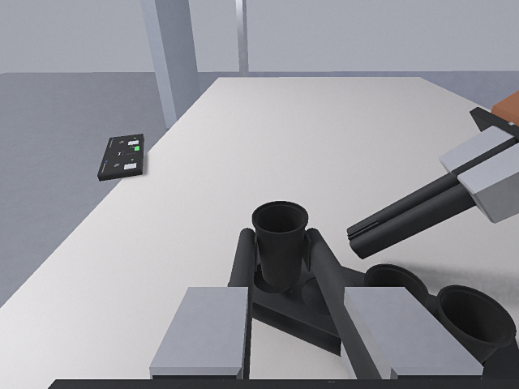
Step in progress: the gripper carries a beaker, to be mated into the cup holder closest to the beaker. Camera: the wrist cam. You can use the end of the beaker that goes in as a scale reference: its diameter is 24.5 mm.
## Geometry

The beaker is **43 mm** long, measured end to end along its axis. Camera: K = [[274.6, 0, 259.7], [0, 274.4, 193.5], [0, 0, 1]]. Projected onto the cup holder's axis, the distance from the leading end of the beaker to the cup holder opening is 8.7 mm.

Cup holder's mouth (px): [272, 275]
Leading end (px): [281, 272]
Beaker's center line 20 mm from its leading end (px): [280, 248]
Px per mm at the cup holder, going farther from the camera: 1.2
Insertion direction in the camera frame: [0.01, 0.83, 0.55]
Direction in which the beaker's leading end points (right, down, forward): [0.06, 0.86, 0.51]
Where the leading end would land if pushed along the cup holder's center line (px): [281, 281]

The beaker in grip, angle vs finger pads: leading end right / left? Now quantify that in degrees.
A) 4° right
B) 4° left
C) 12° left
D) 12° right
A

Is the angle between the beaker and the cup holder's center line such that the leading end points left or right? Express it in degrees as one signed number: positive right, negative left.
3

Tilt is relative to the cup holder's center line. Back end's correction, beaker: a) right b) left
a

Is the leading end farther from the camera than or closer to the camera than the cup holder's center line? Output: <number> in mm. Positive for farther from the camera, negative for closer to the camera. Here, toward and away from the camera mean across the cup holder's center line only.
-4.2

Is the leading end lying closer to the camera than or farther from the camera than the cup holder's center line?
Closer

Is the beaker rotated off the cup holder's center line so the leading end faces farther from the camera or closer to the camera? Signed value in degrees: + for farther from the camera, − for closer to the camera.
-3
